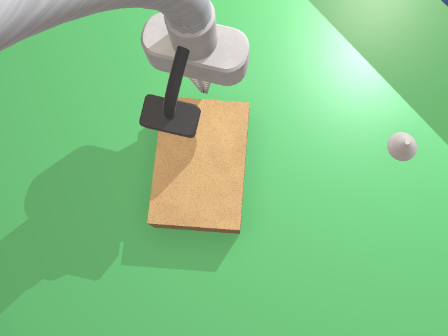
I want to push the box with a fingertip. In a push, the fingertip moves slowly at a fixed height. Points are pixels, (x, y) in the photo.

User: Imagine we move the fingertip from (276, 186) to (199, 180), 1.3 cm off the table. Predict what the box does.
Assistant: It slides, and turns clockwise by about 20° (seen from above).

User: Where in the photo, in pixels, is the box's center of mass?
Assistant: (201, 165)
